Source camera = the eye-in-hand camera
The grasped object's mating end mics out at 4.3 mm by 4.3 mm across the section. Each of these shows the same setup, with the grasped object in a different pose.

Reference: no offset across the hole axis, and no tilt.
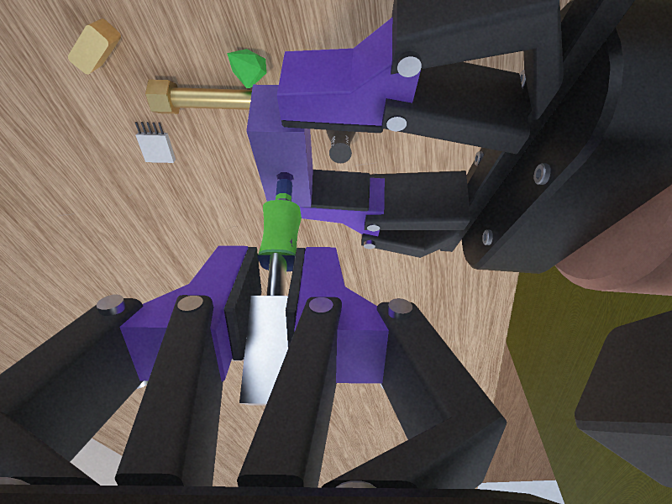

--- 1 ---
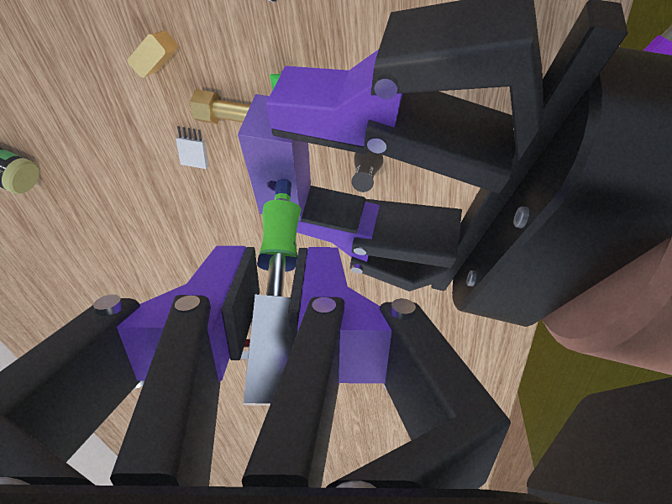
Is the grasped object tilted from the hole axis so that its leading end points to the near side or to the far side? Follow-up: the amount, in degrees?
near side, 1°
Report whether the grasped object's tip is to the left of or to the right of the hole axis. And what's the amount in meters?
right, 0.0021 m
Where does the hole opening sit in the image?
(275, 186)
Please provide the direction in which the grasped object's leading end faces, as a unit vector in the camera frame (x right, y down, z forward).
[0.01, -0.91, 0.41]
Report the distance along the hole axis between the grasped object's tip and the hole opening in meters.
0.0006 m

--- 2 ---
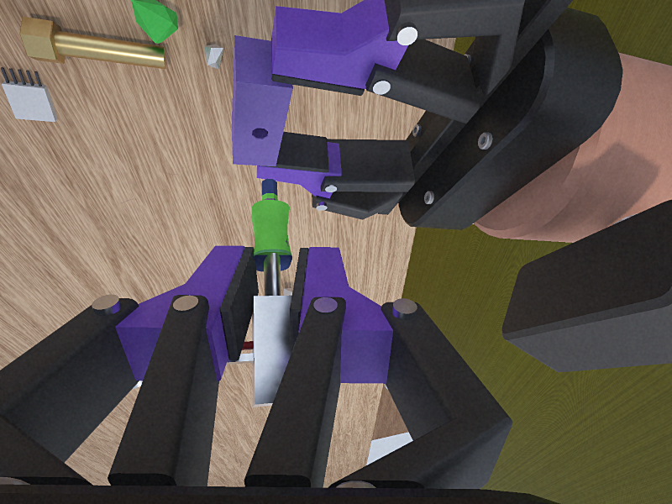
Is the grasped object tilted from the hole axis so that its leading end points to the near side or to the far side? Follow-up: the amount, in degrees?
far side, 3°
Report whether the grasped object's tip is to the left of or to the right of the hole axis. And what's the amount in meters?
right, 0.0017 m
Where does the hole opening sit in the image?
(260, 133)
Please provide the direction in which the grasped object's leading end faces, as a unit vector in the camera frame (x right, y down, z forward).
[-0.10, -0.91, 0.40]
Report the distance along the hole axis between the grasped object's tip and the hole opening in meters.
0.0161 m

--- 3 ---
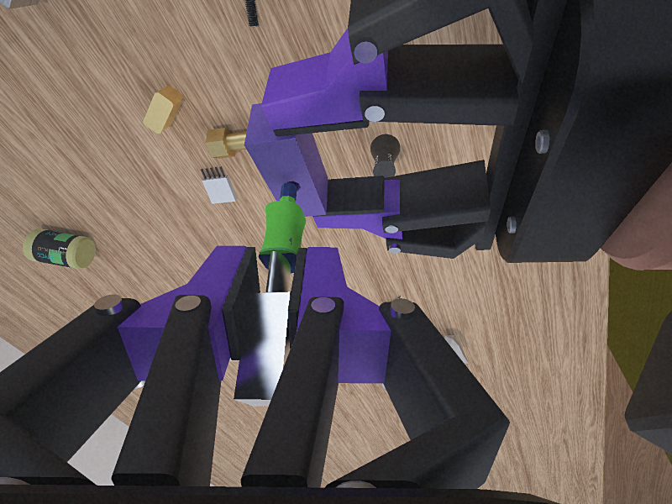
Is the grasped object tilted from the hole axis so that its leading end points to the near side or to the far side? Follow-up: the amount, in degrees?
0°
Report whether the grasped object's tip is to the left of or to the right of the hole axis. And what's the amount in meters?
left, 0.0010 m
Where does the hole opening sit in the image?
(292, 186)
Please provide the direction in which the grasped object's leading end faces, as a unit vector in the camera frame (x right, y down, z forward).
[0.03, -0.88, 0.48]
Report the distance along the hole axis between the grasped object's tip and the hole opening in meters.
0.0027 m

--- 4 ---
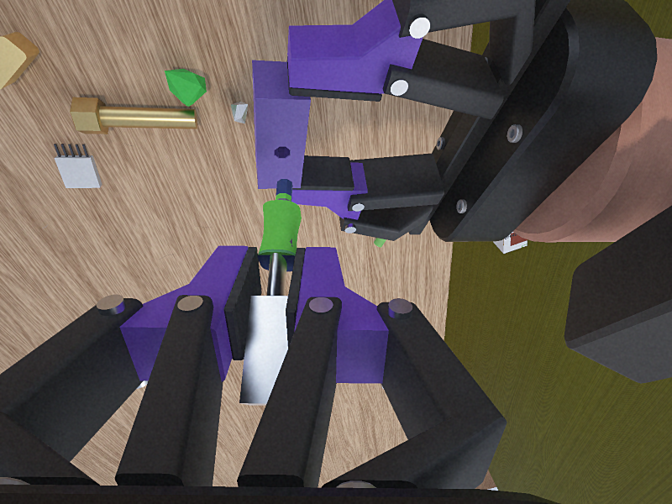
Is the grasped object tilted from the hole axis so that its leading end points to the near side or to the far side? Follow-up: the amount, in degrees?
near side, 5°
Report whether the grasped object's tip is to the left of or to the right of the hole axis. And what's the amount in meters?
left, 0.0003 m
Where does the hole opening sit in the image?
(282, 152)
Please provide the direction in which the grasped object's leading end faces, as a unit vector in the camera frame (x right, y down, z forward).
[0.01, -0.91, 0.41]
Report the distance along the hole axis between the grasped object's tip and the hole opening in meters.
0.0106 m

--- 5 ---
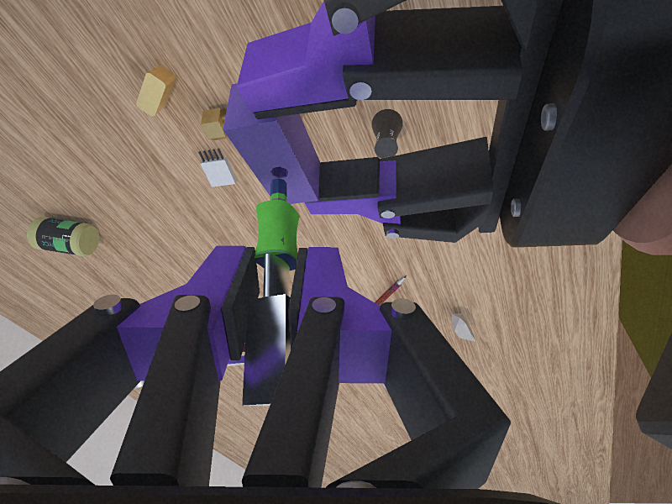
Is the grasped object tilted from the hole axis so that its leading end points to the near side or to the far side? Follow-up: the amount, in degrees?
near side, 1°
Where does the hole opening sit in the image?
(279, 172)
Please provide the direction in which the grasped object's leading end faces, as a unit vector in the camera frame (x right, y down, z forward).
[-0.05, -0.91, 0.40]
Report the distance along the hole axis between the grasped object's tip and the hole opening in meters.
0.0020 m

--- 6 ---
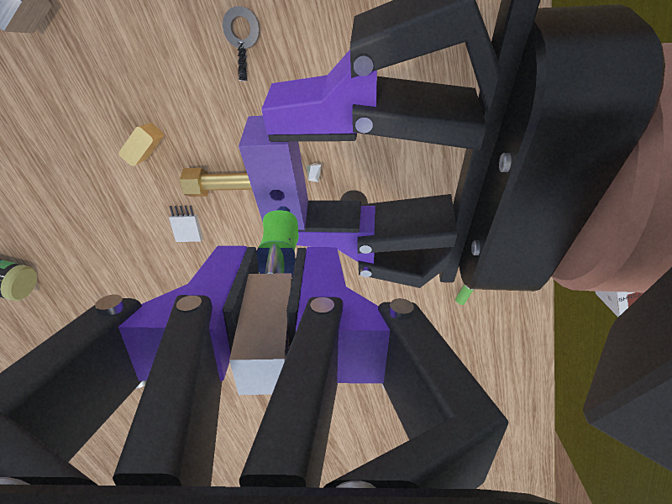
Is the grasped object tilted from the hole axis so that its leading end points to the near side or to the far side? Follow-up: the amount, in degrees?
far side, 13°
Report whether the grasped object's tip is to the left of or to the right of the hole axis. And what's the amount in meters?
right, 0.0029 m
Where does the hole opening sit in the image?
(277, 195)
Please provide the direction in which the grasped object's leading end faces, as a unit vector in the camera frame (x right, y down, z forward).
[-0.04, -0.62, 0.78]
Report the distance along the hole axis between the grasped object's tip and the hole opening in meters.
0.0052 m

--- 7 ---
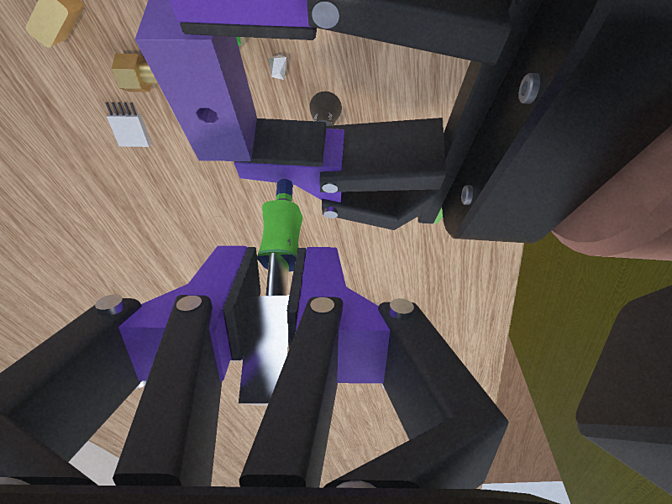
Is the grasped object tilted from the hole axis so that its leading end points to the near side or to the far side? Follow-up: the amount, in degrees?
0°
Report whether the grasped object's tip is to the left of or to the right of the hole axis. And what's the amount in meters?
right, 0.0216 m
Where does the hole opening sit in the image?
(207, 116)
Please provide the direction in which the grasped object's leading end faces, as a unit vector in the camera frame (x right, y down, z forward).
[0.00, -0.91, 0.41]
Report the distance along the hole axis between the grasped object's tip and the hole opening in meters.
0.0013 m
